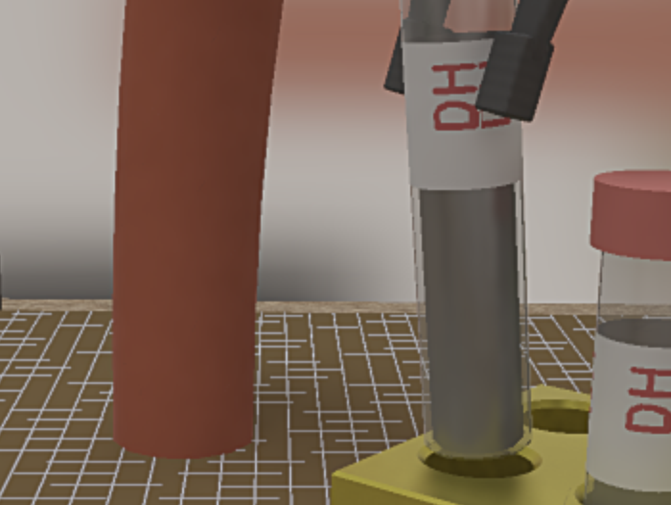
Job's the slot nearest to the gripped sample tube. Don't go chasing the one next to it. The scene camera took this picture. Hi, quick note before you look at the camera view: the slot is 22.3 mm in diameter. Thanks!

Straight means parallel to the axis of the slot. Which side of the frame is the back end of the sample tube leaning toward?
Left
